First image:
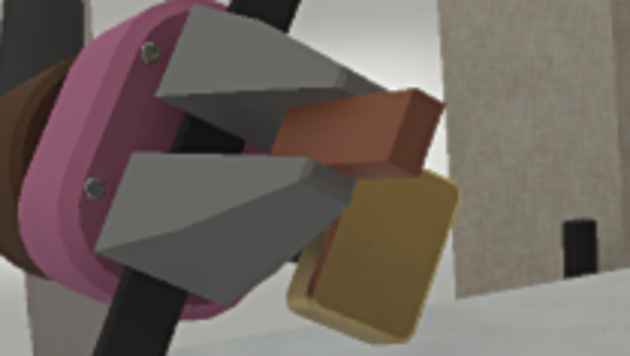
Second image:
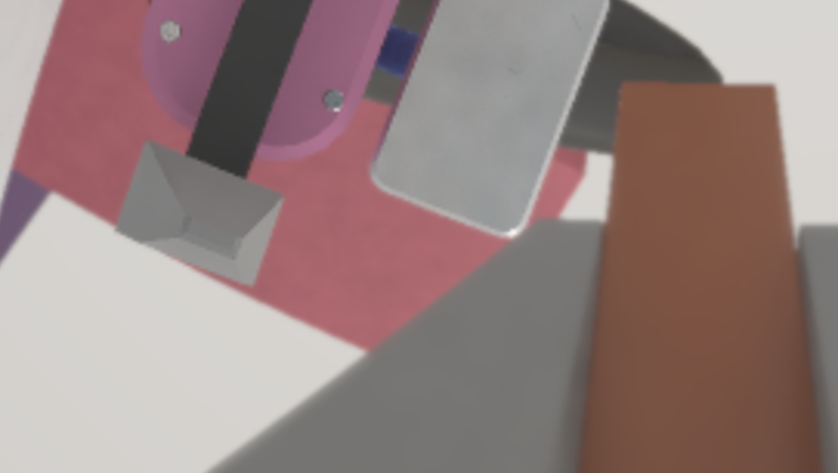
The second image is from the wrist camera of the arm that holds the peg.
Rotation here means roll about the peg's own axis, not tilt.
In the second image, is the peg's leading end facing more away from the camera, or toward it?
Away
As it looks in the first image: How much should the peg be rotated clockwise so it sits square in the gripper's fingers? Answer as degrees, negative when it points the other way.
0.0
